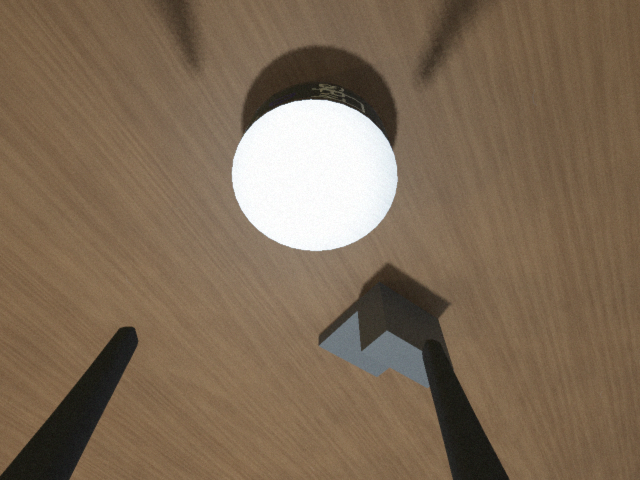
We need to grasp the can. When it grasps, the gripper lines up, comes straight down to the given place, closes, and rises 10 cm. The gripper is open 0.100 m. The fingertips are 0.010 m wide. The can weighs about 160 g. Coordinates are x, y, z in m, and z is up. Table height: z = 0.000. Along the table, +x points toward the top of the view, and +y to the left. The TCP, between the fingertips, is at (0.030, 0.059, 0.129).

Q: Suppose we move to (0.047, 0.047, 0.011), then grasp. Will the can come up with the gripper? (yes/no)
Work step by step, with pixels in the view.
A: Open fingertips: (231, 157) and (409, 166)
Their height above the table: 0.011 m
Way in: clear.
The fingers overlap it by 0.024 m from their tips.
Width at the pads: 0.084 m
Once gripped, the pads press on it head-on.
Weight: about 160 g
Center of mass: (315, 169), 0.002 m horizontally from the middle of where it's gripped
The pads can hold that.
Answer: yes

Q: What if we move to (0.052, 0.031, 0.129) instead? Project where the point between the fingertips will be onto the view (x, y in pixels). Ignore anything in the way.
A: (365, 294)

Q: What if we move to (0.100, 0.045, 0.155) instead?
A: (317, 198)

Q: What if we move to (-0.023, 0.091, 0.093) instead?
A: (227, 360)
